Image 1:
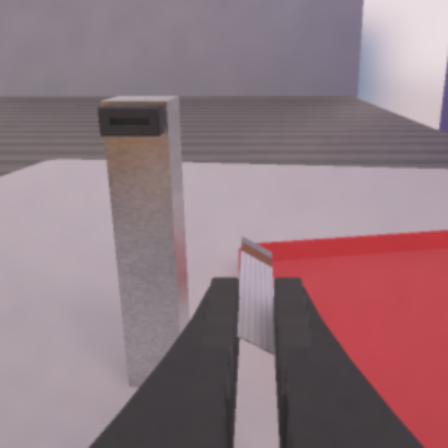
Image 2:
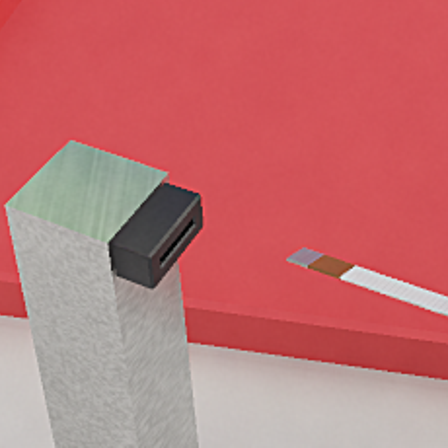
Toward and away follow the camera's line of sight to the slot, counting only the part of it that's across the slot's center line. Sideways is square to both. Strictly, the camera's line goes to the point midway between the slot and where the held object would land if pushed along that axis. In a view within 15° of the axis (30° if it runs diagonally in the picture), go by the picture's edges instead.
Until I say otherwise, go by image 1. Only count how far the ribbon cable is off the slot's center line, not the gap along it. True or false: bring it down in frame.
False
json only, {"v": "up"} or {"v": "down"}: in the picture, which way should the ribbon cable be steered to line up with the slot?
{"v": "up"}
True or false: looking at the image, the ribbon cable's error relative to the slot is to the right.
True
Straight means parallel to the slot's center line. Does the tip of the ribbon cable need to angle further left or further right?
Further right
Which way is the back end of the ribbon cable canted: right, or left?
It's canted right.
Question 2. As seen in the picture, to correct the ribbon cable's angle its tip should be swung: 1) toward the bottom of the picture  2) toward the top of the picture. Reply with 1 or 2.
1
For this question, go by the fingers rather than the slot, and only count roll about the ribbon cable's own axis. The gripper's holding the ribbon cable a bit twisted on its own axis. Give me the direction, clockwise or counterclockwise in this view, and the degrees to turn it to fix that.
Counterclockwise, 30.4°
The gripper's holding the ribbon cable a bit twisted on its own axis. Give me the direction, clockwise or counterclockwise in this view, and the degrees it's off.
Clockwise, 30.4°
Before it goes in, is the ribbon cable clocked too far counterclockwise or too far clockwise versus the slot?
clockwise
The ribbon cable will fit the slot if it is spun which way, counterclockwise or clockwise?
counterclockwise
